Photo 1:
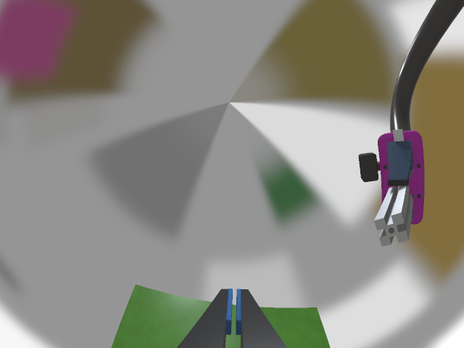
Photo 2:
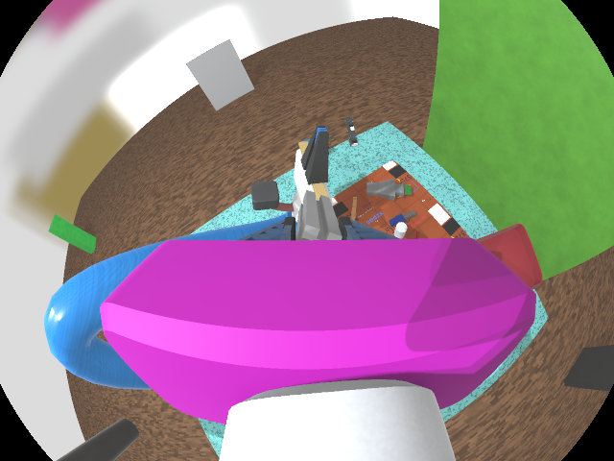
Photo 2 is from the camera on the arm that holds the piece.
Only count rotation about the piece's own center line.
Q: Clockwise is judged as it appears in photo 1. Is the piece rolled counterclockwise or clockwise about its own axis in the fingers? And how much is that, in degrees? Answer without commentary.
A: 19.8° counterclockwise
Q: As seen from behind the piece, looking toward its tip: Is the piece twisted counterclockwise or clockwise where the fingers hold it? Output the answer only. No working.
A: Clockwise
